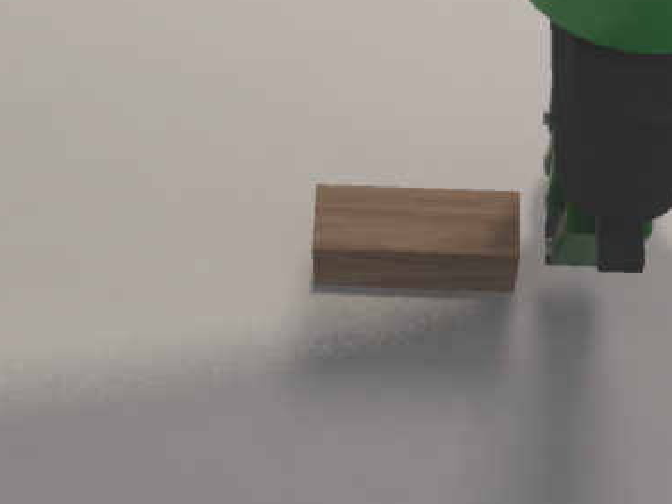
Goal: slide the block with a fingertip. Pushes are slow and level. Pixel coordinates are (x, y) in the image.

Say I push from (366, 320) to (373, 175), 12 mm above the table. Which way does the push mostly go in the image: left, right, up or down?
up

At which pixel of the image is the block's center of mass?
(415, 238)

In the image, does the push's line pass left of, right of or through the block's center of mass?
Left of it

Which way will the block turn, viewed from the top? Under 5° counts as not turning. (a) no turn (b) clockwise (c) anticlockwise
b
